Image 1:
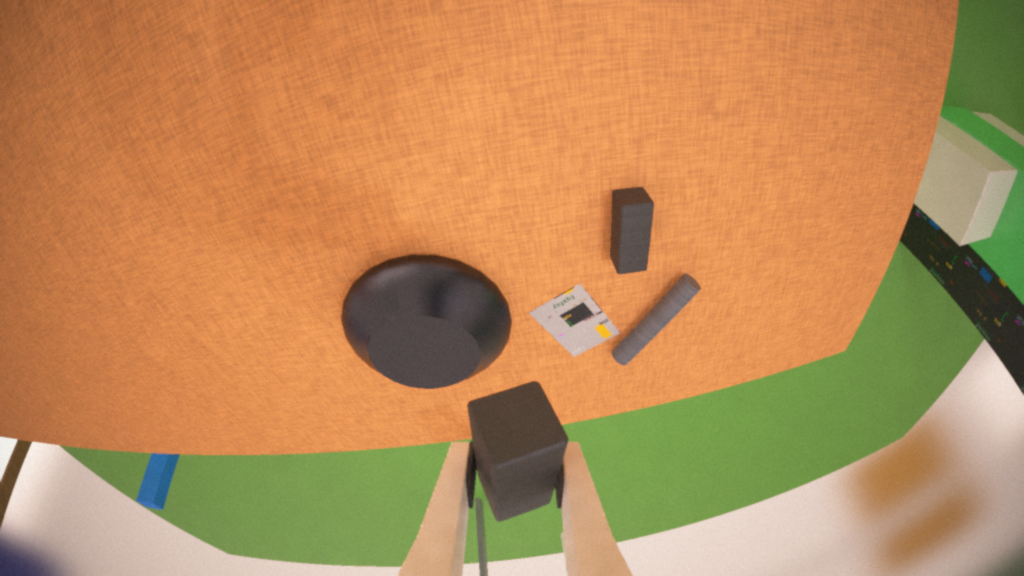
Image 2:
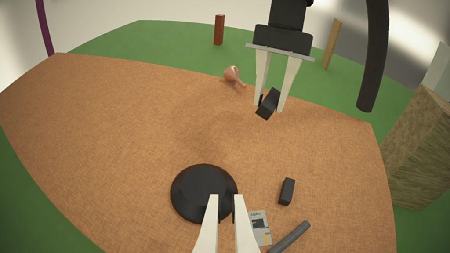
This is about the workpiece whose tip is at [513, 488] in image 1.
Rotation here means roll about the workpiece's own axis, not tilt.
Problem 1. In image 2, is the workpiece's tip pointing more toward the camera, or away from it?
toward

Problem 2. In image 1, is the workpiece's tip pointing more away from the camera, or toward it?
away

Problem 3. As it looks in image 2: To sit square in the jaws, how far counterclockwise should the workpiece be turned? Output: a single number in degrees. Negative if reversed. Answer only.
+22
